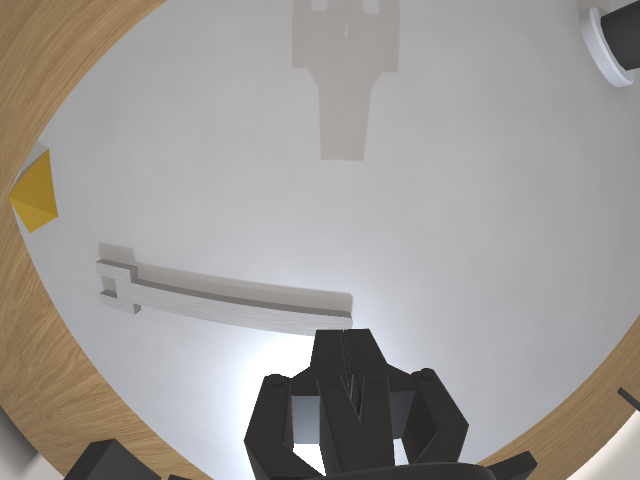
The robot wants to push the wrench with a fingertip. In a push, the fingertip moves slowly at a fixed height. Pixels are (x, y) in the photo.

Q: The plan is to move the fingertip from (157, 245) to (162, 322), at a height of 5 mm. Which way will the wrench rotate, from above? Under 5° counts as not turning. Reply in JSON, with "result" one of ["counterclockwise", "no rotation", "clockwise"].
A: {"result": "counterclockwise"}
